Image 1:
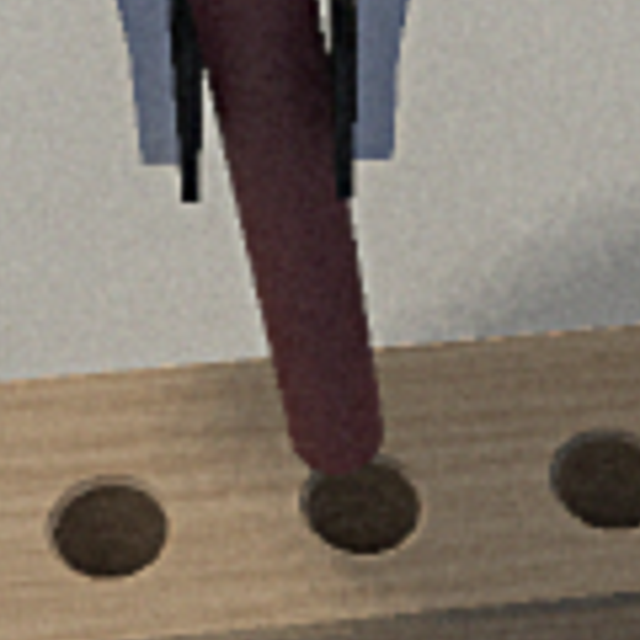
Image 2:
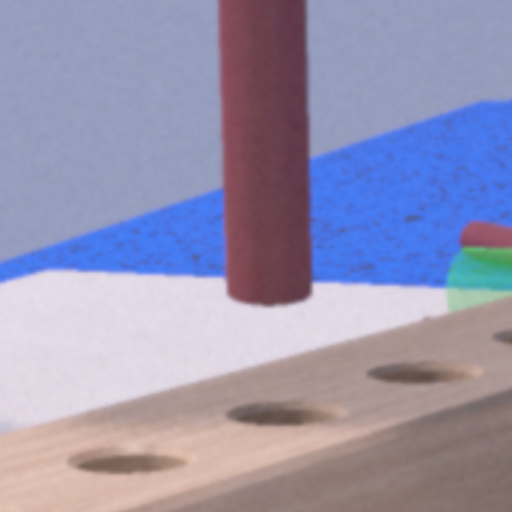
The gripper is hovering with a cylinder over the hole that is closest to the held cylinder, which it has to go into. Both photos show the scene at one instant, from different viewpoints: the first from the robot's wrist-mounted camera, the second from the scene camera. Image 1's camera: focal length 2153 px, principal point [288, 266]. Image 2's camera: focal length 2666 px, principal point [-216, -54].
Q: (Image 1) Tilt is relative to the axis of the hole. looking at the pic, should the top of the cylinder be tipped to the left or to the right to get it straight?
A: right

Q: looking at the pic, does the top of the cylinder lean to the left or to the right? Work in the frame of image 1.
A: left

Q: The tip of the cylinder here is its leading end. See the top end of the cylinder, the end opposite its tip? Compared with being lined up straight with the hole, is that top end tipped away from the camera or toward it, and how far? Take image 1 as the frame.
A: Toward the camera, 9 degrees.

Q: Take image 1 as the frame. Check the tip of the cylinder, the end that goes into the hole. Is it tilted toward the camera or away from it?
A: Away from it

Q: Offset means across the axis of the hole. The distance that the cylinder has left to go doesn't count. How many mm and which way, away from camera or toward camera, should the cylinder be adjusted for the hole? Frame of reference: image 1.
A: 1.3 mm away from the camera.

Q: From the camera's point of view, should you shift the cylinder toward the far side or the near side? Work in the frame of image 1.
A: The far side

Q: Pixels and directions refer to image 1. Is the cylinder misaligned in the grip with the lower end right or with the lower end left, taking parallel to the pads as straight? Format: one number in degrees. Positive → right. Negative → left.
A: 6

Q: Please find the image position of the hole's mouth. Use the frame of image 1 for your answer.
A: [363, 503]

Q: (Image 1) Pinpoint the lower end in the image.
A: [336, 431]

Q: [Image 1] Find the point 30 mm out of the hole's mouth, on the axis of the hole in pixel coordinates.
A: [369, 290]

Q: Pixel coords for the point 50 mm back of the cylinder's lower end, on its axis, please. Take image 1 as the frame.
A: [269, 82]

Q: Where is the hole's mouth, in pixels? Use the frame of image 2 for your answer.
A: [287, 413]

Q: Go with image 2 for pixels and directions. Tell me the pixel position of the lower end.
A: [269, 292]

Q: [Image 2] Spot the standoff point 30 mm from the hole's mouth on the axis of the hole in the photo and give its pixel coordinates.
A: [267, 110]

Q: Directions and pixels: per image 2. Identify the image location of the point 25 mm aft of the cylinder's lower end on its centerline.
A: [263, 43]

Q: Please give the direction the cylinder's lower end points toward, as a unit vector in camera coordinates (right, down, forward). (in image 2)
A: [0.06, 0.98, 0.20]

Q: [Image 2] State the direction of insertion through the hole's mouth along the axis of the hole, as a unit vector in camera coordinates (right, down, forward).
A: [0.07, 1.00, 0.02]

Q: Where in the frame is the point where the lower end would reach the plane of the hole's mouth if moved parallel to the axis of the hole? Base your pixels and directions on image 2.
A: [277, 419]

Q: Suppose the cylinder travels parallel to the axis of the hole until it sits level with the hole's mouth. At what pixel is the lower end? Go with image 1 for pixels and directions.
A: [336, 513]

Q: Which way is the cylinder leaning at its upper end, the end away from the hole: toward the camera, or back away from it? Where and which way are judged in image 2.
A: Toward the camera

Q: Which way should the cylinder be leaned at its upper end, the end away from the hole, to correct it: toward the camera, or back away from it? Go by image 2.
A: Back away from it
